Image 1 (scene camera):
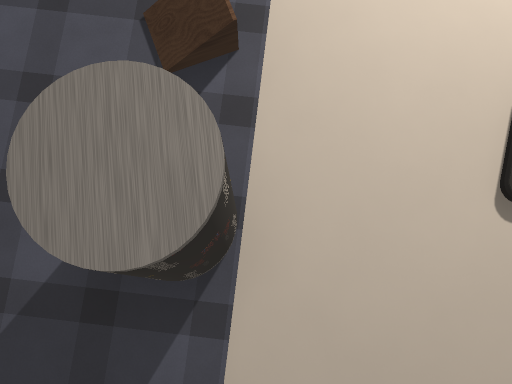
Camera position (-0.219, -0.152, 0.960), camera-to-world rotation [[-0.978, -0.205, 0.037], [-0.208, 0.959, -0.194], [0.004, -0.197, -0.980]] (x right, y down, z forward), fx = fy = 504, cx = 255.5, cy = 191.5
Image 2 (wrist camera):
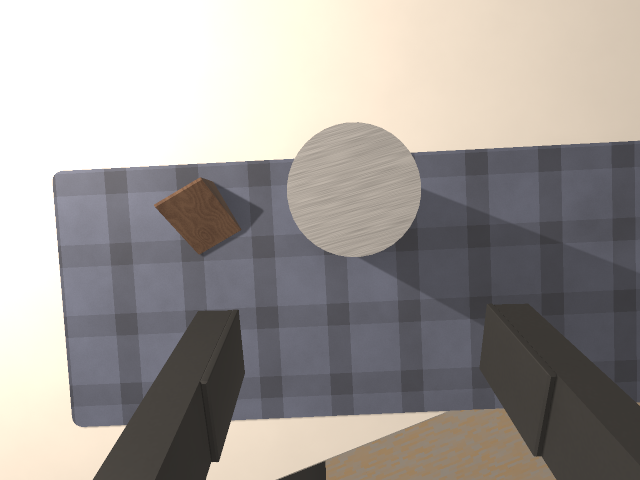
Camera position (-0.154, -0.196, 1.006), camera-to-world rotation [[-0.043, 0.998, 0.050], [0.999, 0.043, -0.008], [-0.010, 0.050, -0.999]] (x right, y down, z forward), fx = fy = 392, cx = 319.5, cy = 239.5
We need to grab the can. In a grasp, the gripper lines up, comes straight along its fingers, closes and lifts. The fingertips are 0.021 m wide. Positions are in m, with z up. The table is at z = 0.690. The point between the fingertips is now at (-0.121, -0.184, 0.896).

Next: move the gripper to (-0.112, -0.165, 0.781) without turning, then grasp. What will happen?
The fingers miss it, and close on air.

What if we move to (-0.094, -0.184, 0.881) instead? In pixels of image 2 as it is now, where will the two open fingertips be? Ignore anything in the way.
(249, 410) and (458, 406)

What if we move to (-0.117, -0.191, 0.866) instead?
(238, 327) and (426, 323)

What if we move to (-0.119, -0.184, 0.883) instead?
(250, 336) and (465, 331)

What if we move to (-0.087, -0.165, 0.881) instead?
(304, 433) and (513, 429)

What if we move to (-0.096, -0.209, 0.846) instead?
(203, 360) and (367, 357)

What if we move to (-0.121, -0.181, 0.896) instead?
(250, 342) and (491, 337)

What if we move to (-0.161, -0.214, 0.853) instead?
(191, 203) and (366, 199)

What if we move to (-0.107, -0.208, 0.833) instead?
(215, 326) and (368, 322)
